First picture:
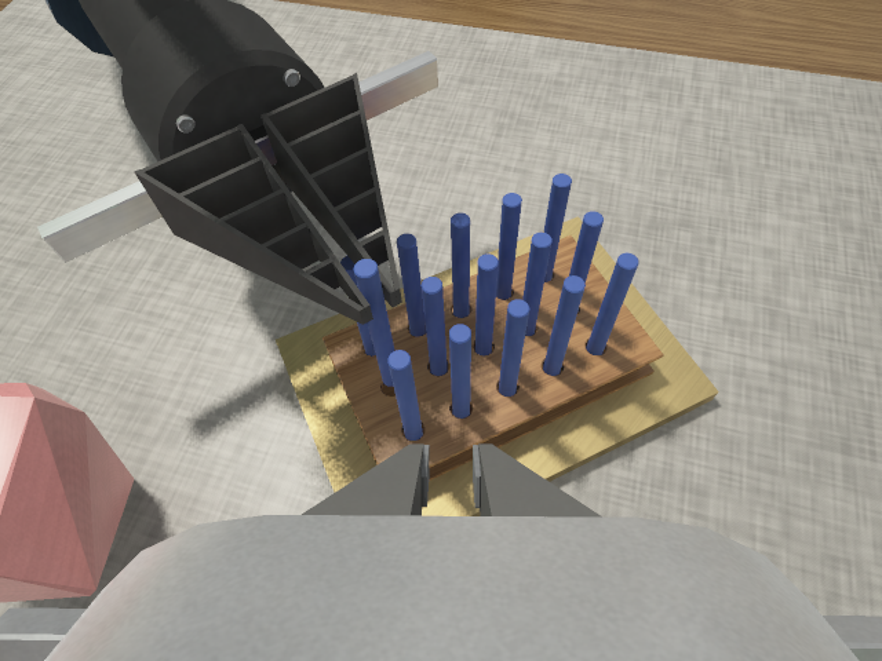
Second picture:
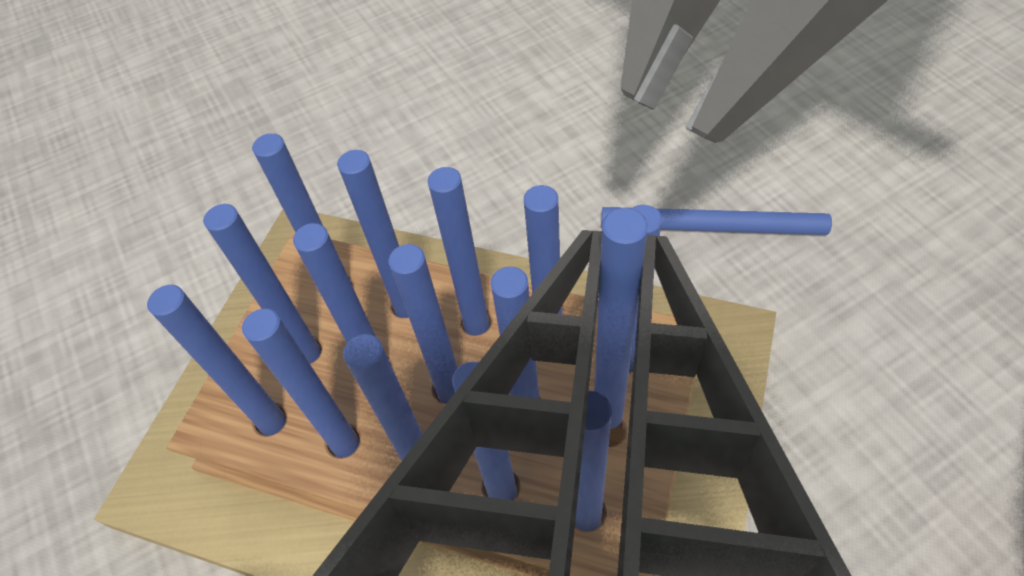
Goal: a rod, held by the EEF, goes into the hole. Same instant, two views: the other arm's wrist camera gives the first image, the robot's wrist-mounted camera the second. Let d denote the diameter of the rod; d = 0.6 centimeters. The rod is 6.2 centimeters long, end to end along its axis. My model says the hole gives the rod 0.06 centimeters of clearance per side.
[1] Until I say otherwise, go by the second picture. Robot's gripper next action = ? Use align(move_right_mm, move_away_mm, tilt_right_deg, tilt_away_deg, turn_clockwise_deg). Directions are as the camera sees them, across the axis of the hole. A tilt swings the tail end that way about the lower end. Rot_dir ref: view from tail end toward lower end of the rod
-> align(0.2, -0.5, 0, 0, 0)
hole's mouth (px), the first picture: (392, 386)
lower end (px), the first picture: (391, 378)
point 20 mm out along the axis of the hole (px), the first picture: (385, 359)
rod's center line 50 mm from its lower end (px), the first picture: (372, 295)
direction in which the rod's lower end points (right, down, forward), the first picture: [0.03, 0.51, 0.86]
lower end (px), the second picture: (607, 415)
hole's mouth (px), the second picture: (607, 430)
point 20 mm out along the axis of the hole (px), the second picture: (611, 388)
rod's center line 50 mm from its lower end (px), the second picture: (620, 276)
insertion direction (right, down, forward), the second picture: [0.07, 0.55, 0.83]
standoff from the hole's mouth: 6.5 mm
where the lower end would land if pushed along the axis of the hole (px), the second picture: (606, 427)
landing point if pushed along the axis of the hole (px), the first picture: (393, 387)
